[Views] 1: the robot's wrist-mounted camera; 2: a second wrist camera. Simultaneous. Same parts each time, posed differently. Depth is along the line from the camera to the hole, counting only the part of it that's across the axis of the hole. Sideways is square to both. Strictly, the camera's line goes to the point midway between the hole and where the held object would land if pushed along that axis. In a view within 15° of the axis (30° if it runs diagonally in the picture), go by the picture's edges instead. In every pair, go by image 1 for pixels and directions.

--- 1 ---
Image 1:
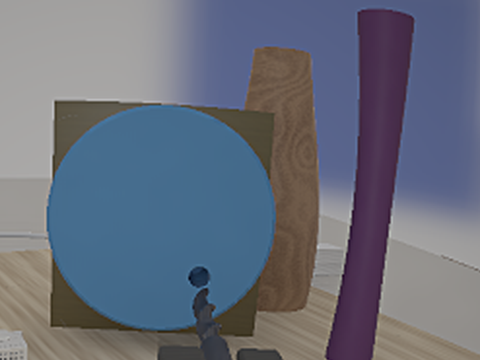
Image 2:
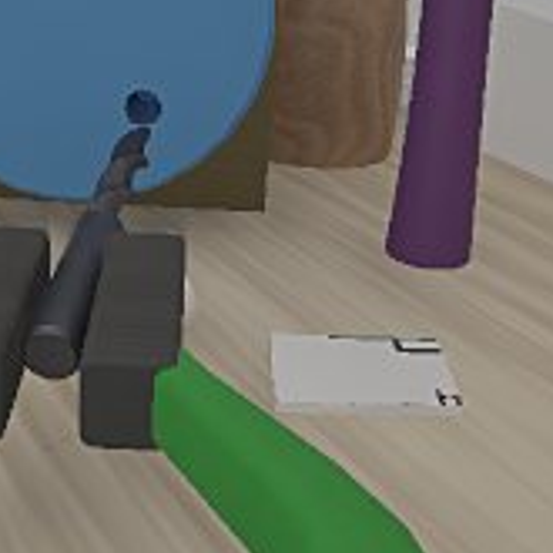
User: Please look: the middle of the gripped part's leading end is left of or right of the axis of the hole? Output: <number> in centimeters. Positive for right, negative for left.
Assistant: -0.2
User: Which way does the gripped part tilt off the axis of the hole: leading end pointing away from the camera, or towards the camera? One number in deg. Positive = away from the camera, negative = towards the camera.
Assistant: 1

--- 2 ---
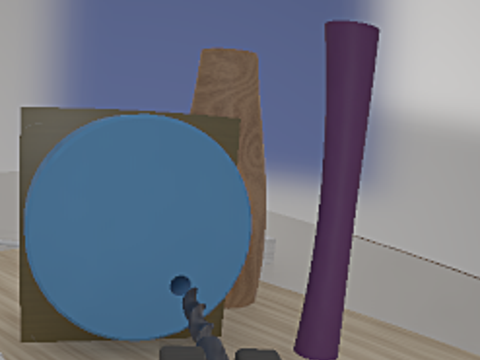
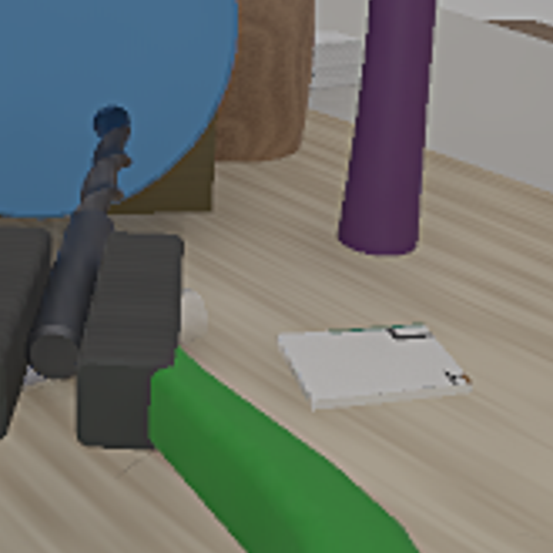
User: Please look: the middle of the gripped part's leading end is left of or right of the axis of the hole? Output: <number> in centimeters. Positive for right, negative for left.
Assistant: 0.0
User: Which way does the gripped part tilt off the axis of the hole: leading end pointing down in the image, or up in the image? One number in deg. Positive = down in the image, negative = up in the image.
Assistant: 2

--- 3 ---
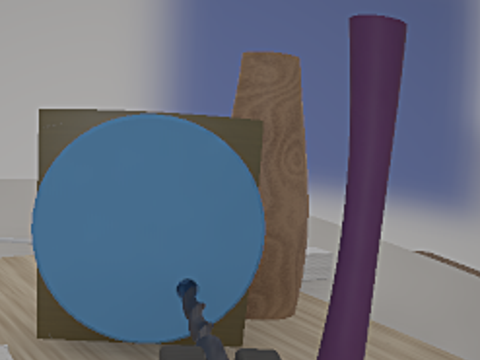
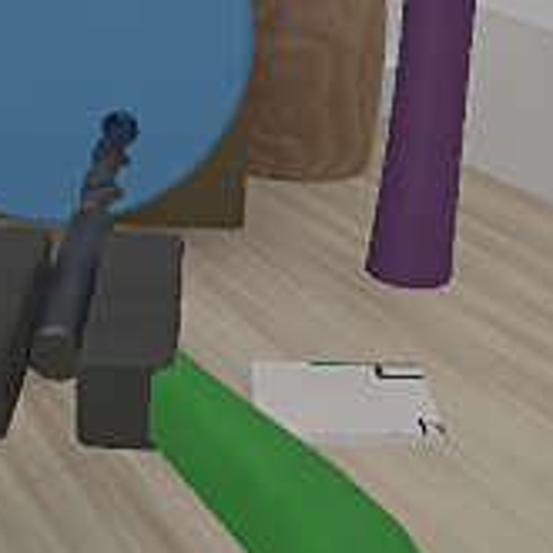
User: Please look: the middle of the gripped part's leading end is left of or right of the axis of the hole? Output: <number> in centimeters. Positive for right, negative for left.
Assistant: 0.0
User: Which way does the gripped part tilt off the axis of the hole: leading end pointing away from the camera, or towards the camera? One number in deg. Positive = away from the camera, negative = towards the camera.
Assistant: 0

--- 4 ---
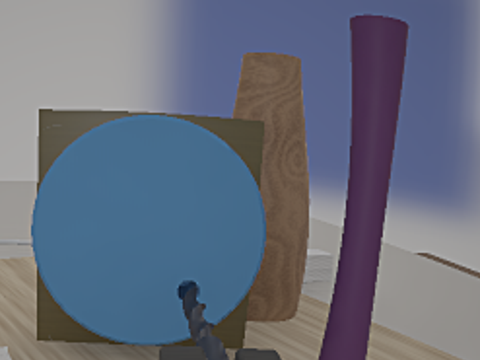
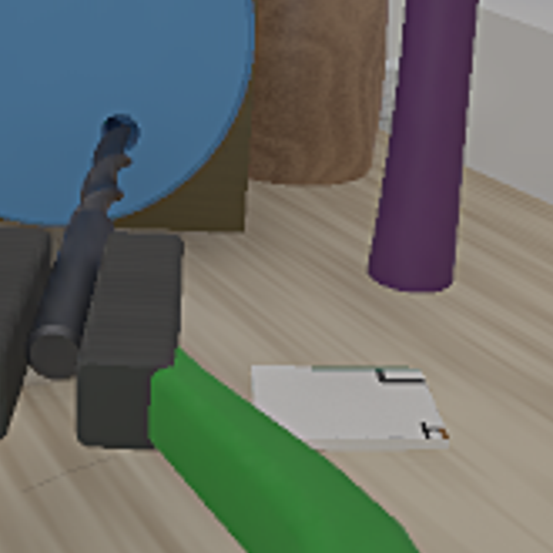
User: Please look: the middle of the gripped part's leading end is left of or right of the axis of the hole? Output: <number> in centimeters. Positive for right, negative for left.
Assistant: 0.0
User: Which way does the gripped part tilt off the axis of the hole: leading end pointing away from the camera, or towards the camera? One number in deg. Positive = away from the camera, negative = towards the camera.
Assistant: 0

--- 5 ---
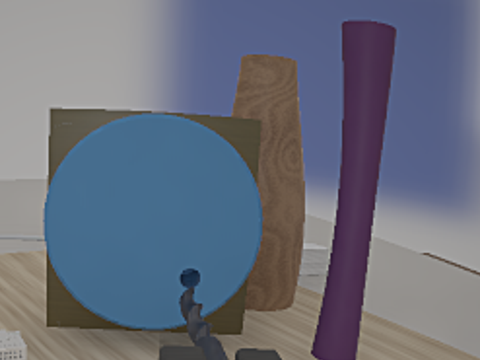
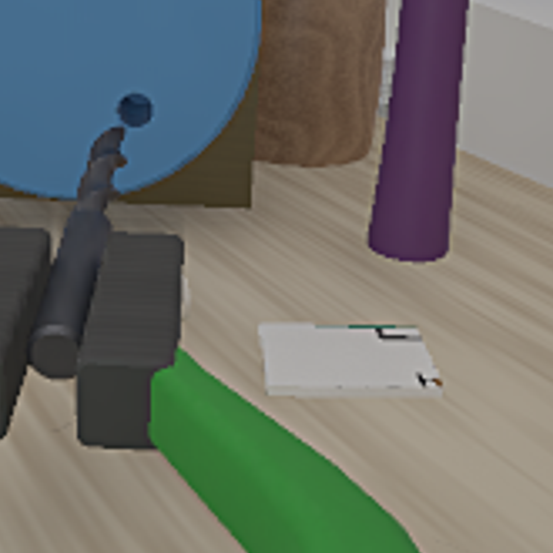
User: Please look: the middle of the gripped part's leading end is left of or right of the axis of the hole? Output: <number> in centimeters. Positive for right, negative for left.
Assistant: -0.3
